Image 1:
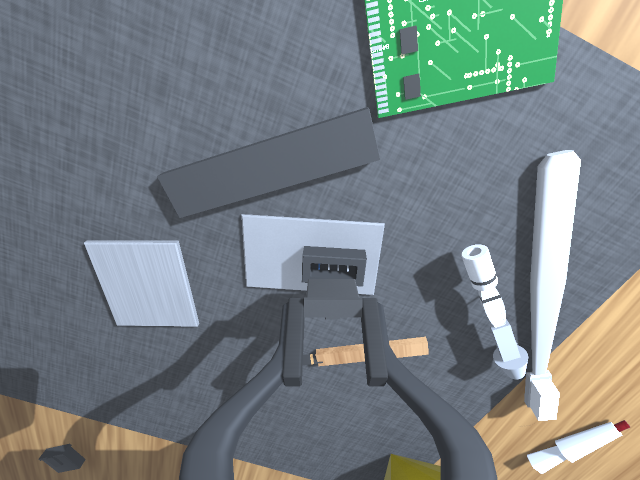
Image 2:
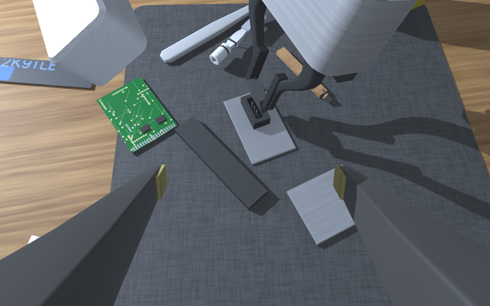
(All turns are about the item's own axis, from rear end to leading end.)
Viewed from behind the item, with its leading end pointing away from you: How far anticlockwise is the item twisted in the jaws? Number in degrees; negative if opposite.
0.0
